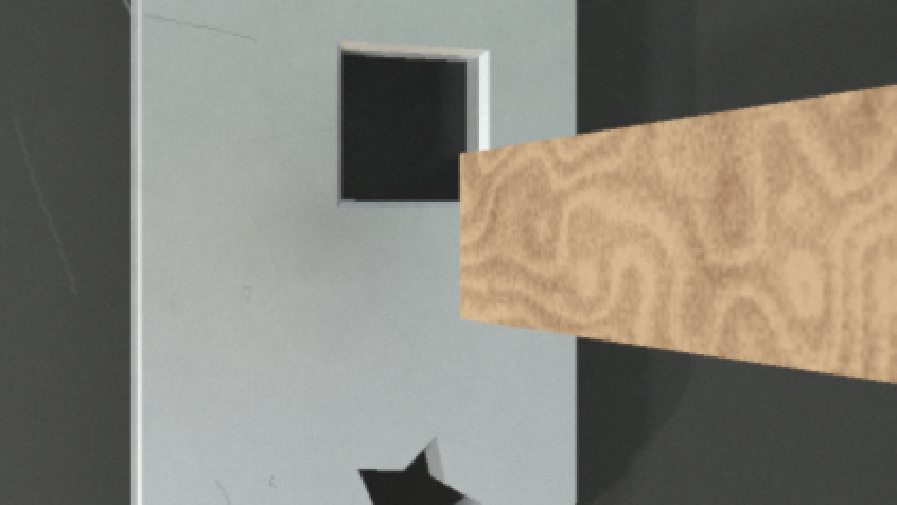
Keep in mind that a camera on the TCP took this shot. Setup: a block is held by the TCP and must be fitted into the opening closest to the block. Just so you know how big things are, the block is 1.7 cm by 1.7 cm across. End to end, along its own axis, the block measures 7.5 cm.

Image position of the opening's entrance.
[414, 126]
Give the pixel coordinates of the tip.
[531, 236]
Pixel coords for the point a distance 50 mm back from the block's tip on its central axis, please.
[869, 234]
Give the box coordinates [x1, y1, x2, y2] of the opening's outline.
[343, 48, 482, 202]
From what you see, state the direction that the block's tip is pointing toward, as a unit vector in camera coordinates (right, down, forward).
[-0.34, 0.00, 0.94]
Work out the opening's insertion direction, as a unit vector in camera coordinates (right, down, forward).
[-0.34, 0.00, 0.94]
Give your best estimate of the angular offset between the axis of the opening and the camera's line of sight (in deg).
22°
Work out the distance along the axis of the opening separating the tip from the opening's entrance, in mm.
28.8 mm
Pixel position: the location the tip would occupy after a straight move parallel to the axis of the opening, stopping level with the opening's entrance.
[427, 235]
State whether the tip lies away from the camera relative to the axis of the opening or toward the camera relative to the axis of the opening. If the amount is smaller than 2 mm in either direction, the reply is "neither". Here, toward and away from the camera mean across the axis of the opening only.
neither
